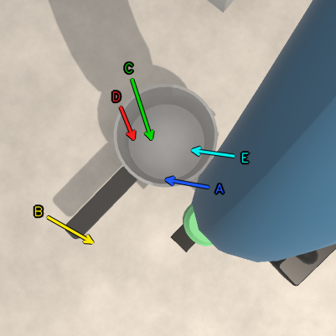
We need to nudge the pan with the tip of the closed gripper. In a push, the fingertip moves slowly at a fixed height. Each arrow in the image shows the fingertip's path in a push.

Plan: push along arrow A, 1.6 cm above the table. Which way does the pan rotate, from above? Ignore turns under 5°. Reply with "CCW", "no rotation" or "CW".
CW
